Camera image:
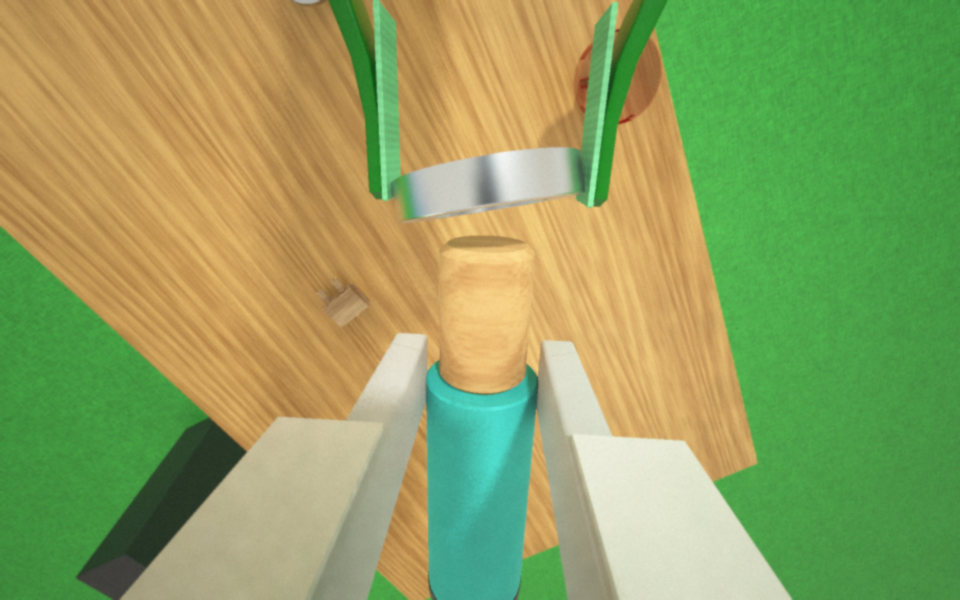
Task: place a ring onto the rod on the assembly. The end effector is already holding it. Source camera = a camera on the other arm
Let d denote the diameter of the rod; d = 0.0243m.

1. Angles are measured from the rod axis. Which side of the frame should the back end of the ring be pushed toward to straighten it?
Right
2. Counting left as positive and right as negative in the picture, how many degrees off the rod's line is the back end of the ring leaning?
11°
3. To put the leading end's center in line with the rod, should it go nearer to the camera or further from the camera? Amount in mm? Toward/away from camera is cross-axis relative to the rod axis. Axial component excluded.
Nearer, 4 mm
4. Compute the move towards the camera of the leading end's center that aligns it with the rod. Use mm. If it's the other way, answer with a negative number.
4
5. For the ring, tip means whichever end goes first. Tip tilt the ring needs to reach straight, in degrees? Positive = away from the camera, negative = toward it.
+9°
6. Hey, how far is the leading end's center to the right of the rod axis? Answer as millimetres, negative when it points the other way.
0
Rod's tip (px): [487, 243]
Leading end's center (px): [490, 208]
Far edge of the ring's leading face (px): [492, 210]
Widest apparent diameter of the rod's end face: 80 px
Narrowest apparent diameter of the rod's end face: 18 px
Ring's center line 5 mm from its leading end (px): [487, 188]
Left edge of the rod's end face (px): [447, 241]
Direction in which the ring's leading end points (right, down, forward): [0.16, 0.97, 0.17]
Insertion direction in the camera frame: [-0.03, 0.94, 0.33]
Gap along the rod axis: 8 mm
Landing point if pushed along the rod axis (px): [488, 240]
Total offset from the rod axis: 4 mm
